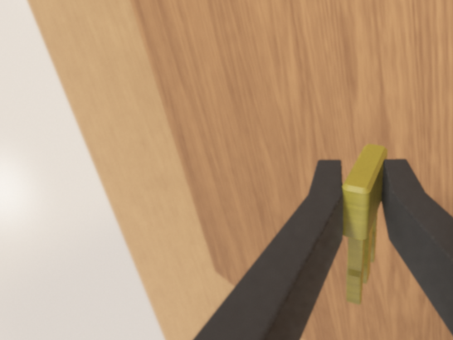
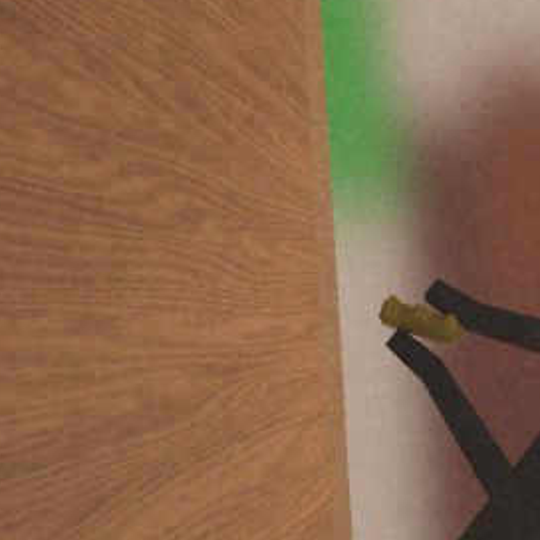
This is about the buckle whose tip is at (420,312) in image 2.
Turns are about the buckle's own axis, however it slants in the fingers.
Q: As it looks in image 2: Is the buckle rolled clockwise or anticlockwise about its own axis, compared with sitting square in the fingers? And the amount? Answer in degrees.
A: anticlockwise, 18.9°
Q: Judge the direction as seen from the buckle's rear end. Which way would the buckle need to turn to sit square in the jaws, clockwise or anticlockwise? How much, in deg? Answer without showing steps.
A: anticlockwise, 18.9°
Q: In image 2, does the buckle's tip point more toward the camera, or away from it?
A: toward
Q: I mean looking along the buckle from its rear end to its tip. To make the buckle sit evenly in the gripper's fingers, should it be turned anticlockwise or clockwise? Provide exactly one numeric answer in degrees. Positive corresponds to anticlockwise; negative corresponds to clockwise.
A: 18.9
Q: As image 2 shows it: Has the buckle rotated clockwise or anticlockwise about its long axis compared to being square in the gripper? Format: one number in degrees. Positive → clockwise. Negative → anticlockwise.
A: -18.9
